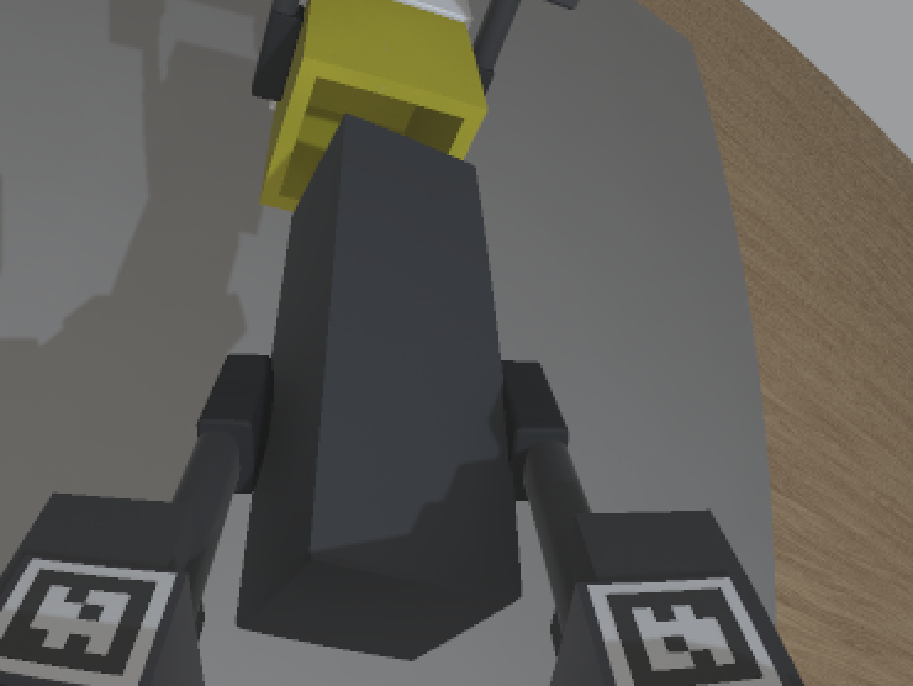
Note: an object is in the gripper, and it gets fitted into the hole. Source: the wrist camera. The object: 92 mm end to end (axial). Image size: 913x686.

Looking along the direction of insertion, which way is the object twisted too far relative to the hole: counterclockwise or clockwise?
clockwise
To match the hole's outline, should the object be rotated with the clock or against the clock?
against
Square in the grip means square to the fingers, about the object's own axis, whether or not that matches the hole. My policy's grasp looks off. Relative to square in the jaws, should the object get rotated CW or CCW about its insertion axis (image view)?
CCW
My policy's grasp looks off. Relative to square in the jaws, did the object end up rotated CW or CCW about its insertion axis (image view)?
CW
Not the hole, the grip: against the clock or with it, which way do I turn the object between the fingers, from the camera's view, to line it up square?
against
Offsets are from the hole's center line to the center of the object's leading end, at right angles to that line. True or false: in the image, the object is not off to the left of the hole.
True
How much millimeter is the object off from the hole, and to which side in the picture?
3 mm to the right
